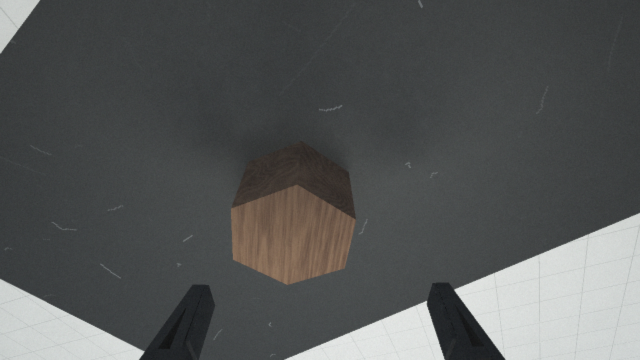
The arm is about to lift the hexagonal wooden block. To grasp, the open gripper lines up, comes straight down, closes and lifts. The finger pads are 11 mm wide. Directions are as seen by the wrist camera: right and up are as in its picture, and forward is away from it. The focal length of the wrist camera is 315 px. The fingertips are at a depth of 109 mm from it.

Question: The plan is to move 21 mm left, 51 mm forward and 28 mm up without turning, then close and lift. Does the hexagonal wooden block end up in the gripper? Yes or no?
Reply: Yes

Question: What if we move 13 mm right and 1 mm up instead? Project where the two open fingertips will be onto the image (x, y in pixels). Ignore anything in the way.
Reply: (251, 292) and (467, 290)

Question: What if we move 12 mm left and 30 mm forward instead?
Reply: (209, 270) and (378, 268)

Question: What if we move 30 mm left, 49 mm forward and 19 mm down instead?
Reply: (187, 296) and (336, 295)
